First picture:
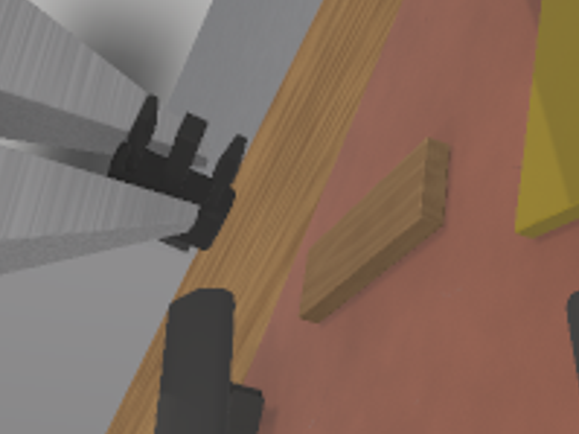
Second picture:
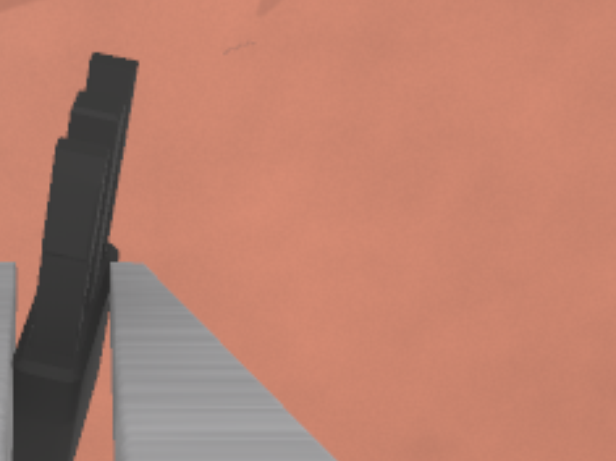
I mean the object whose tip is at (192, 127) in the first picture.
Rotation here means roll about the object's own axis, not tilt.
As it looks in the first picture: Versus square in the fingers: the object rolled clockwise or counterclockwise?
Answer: clockwise
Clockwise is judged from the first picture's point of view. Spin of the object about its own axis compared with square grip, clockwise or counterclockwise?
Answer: clockwise
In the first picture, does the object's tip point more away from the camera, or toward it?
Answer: toward
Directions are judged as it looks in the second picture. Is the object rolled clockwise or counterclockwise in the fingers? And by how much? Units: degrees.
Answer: 12° clockwise
